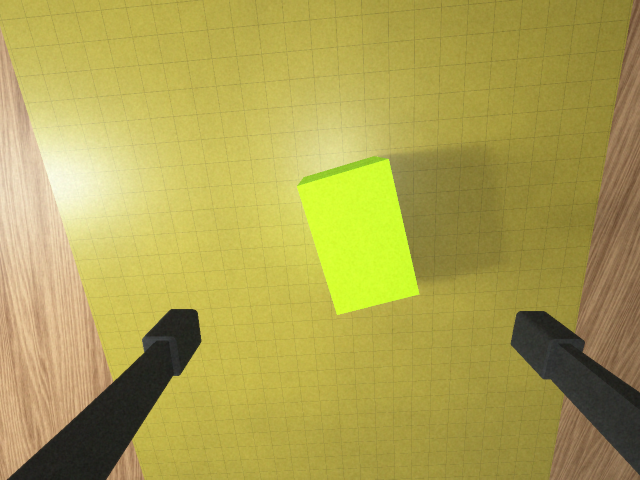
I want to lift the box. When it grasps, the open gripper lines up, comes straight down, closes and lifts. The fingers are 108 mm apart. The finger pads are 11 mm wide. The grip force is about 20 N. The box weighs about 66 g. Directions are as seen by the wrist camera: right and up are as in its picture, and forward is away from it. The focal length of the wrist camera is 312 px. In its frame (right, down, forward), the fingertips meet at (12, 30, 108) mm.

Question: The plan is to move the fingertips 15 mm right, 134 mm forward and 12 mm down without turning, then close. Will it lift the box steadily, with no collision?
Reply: No

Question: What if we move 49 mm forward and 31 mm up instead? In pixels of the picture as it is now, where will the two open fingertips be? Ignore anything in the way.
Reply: (237, 237) and (451, 237)

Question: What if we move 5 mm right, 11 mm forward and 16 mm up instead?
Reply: (222, 275) and (507, 276)

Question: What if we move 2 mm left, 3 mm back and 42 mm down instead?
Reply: (189, 452) and (511, 457)

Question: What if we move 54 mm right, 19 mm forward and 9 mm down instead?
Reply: (349, 334) and (616, 336)
